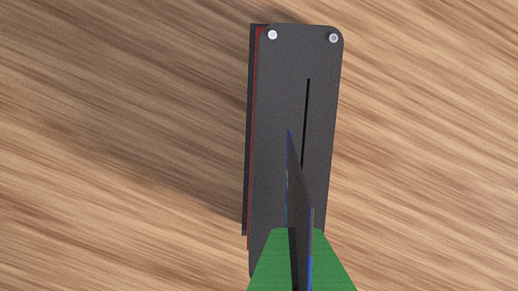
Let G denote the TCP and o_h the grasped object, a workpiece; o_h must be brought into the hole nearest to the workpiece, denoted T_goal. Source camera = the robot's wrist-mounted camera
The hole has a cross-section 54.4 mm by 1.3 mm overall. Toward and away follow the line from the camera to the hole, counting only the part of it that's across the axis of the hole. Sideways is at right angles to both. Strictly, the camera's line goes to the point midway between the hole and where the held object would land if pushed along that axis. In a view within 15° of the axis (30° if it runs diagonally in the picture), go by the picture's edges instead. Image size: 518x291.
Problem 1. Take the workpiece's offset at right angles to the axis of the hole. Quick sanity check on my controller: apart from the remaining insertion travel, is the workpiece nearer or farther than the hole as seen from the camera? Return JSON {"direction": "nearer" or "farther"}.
{"direction": "farther"}
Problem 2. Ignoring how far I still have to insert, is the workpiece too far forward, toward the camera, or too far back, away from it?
It's too far back.
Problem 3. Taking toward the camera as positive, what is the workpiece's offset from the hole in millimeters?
-16 mm
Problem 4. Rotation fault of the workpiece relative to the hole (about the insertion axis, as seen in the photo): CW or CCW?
CCW
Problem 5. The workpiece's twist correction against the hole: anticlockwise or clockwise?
The twist correction is clockwise.
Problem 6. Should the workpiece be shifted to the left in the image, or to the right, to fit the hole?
It should be shifted to the right.
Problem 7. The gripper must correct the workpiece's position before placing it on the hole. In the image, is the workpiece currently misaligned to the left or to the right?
To the left
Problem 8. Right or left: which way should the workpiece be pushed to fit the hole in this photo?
It should be pushed to the right.
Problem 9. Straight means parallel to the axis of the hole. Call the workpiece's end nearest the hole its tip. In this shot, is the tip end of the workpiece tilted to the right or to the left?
It's tilted to the right.
